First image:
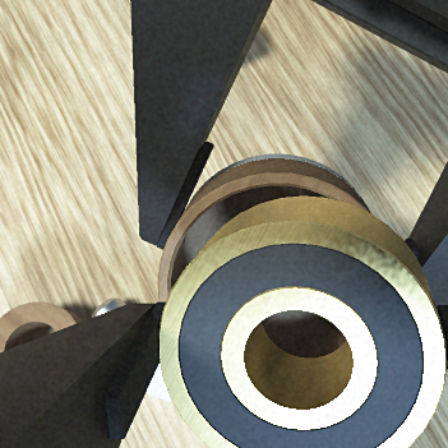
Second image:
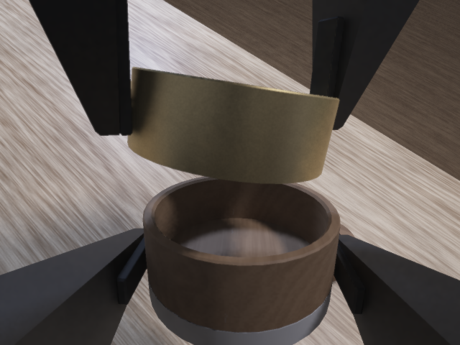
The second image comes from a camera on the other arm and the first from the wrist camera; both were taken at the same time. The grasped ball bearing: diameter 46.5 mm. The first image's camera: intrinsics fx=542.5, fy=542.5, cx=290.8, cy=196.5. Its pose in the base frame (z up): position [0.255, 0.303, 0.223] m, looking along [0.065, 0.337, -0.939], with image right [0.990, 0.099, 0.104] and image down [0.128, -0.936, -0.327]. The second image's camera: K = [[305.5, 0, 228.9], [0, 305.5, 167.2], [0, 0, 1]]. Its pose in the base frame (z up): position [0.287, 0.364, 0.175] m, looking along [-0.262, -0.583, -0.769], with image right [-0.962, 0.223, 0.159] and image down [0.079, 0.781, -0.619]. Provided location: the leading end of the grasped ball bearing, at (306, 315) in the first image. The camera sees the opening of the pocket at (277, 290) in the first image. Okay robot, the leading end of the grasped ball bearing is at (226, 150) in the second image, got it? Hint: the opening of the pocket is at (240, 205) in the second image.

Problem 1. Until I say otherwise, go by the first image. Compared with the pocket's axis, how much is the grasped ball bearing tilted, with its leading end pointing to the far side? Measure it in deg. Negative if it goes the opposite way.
1

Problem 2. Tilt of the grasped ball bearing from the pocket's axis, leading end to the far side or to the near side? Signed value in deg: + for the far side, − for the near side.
1

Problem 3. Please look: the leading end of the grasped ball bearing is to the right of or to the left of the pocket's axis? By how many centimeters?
0.55 cm right

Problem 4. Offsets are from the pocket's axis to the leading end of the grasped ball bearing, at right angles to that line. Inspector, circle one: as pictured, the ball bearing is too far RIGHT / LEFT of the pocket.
Right

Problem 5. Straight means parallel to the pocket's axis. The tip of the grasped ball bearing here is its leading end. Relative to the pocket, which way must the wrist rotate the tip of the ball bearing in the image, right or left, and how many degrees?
Left, 8 degrees

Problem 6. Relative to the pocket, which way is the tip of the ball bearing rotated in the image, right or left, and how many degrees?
Right, 8 degrees

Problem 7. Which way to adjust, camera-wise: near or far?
Far.

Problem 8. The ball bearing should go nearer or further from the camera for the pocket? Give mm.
Further, 1.8 mm.
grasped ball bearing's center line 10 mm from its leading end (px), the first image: (301, 341)
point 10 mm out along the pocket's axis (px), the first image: (278, 310)
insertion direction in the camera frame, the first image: [-0.03, -0.25, 0.97]
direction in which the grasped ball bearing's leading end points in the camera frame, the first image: [0.12, -0.23, 0.97]
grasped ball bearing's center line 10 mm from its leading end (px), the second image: (232, 110)
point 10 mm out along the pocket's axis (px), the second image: (241, 171)
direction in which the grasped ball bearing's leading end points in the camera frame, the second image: [-0.15, 0.95, 0.27]
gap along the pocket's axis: 1.69 cm
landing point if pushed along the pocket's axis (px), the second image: (226, 212)
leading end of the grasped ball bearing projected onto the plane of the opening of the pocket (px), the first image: (302, 280)
